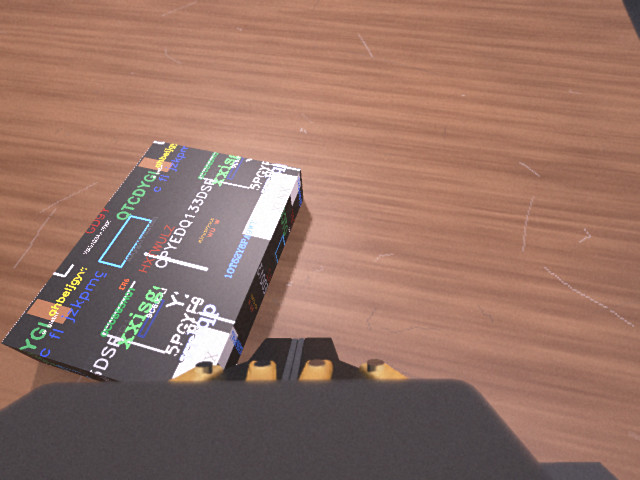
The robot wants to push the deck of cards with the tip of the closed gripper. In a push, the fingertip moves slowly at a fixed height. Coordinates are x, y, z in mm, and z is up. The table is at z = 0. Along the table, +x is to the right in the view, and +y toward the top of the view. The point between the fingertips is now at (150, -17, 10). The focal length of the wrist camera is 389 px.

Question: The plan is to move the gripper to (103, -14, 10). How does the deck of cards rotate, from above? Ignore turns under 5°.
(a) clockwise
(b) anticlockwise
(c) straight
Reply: a

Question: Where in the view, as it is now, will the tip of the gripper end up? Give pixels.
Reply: (160, 345)
